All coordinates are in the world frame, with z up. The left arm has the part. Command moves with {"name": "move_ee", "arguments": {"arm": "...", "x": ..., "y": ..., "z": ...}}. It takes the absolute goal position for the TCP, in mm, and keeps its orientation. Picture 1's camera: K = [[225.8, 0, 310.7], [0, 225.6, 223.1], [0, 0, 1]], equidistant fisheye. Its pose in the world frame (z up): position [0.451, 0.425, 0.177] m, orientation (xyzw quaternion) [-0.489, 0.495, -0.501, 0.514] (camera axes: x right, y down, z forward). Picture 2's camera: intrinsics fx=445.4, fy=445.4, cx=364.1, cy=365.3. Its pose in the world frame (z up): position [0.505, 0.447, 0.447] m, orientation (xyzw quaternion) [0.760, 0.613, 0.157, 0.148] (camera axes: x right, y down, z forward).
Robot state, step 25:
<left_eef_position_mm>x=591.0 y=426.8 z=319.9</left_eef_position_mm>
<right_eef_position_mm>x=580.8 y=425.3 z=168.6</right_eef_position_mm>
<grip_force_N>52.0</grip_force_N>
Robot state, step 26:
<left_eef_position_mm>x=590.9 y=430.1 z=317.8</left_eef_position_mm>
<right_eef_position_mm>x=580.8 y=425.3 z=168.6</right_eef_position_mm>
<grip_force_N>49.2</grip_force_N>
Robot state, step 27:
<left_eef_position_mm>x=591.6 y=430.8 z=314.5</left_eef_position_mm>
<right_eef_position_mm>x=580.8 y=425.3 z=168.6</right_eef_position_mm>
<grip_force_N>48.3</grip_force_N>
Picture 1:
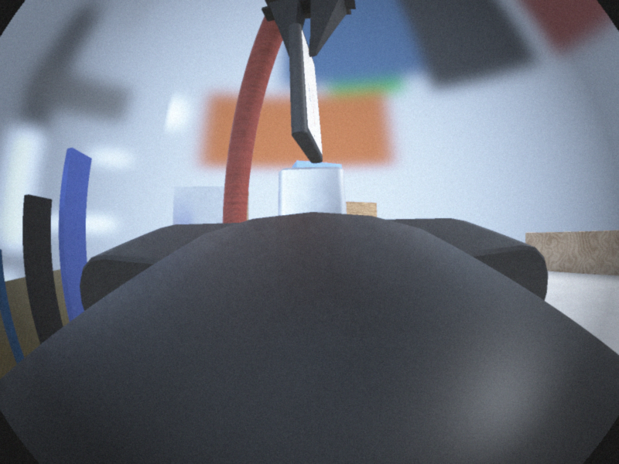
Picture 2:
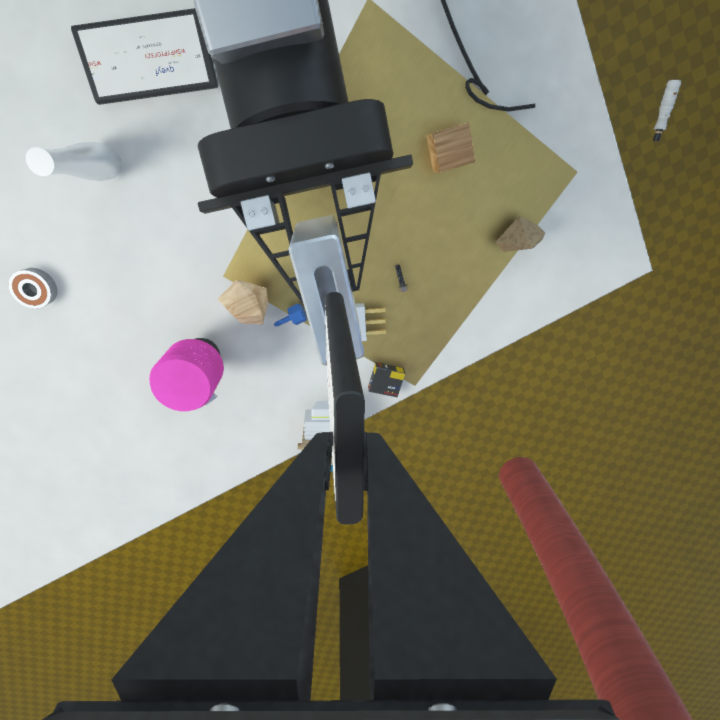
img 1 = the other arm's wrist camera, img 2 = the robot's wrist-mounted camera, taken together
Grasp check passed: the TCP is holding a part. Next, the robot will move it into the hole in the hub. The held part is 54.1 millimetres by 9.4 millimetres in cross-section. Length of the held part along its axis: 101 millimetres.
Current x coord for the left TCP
591.6 mm
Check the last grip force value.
48.3 N
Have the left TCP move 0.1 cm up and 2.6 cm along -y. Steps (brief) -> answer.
Now at x=591.6 y=430.8 z=314.5
Move by x=0.0 y=-26.0 z=1.0
x: 591.6 + 0.0 = 591.6
y: 430.8 - 26.0 = 404.8
z: 314.5 + 1.0 = 315.5
=> {"name": "move_ee", "arguments": {"arm": "left", "x": 591.6, "y": 404.8, "z": 315.5}}
